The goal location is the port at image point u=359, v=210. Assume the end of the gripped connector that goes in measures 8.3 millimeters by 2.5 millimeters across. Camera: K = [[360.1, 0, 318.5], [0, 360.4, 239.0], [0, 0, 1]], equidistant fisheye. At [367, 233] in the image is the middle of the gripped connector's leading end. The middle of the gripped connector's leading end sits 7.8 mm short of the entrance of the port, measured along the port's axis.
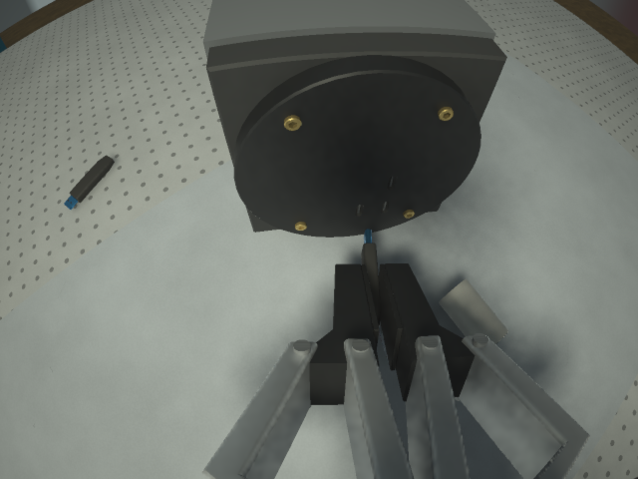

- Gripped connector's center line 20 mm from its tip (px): [370, 278]
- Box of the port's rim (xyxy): [355, 204, 363, 216]
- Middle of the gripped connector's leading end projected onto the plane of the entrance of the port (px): [363, 217]
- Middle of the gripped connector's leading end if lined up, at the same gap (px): [363, 226]
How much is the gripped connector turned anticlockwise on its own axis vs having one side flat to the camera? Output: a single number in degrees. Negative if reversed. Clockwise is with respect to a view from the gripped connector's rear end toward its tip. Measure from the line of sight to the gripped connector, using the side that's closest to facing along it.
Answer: -8.8
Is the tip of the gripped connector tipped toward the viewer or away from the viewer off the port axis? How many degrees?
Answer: Away, 2.0 deg
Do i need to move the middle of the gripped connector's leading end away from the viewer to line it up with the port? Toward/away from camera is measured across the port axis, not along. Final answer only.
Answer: No
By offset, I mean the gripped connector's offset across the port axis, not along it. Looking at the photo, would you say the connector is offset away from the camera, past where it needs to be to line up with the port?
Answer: Yes
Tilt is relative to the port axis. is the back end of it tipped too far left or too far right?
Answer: left
